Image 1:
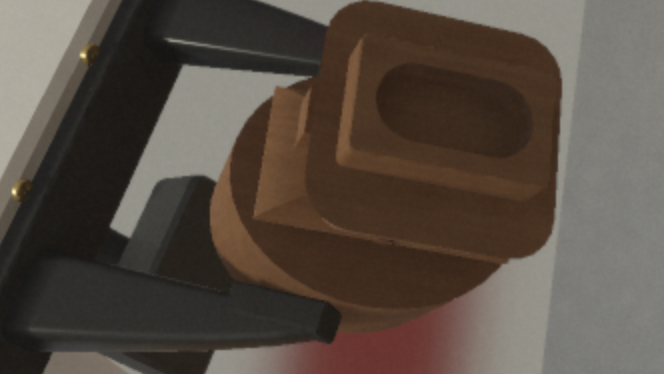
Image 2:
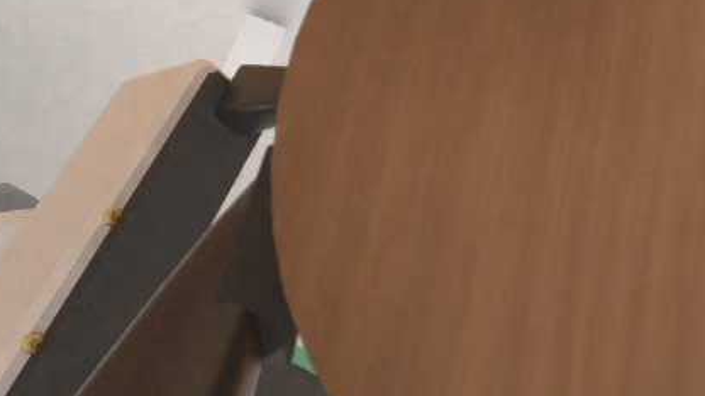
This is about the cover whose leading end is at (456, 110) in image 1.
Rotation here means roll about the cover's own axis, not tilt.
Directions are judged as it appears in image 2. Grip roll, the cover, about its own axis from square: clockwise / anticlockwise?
Clockwise
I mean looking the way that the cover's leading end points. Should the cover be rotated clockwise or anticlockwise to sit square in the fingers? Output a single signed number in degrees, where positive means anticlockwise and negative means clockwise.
12
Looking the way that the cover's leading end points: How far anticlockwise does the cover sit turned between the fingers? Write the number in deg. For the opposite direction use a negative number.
-12
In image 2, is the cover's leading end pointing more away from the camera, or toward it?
Away
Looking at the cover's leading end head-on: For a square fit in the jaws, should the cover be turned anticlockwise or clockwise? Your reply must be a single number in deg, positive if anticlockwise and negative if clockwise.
-12
